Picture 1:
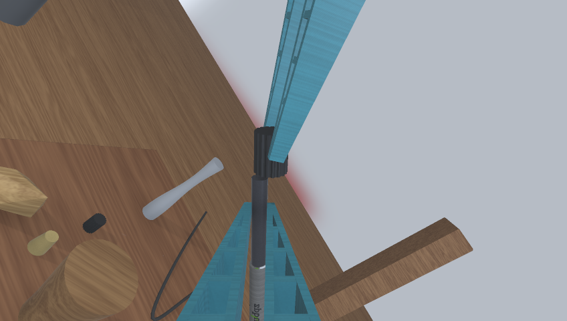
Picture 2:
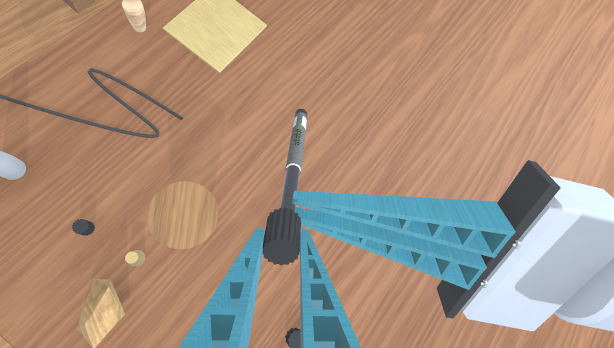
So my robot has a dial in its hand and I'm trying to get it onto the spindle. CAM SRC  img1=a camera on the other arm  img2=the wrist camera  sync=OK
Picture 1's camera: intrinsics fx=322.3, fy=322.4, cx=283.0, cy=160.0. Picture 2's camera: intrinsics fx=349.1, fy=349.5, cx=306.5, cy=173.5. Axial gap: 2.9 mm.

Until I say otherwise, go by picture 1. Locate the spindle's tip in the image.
[259, 177]
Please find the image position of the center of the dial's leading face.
[270, 171]
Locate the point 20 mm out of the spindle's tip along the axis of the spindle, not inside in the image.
[260, 139]
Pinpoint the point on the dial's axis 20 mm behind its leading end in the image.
[271, 133]
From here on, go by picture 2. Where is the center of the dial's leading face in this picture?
[284, 220]
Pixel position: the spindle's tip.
[285, 225]
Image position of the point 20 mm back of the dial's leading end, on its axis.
[280, 249]
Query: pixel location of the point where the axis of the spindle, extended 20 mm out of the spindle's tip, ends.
[281, 253]
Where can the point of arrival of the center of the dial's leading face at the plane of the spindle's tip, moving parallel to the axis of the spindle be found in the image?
[284, 217]
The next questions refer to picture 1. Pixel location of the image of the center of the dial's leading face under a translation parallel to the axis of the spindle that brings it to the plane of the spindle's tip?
[270, 176]
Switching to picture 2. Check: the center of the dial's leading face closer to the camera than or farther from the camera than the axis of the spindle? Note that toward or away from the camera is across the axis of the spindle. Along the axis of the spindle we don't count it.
Closer
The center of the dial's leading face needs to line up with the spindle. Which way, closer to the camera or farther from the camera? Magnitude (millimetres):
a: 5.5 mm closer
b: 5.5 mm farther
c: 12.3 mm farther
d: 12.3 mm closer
b
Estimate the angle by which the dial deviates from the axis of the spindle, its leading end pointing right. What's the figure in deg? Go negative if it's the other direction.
-1
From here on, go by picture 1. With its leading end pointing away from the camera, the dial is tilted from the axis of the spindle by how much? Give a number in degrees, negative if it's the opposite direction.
1
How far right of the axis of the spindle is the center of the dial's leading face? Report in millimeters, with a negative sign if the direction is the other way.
5.4
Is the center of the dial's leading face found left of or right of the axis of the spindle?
Right
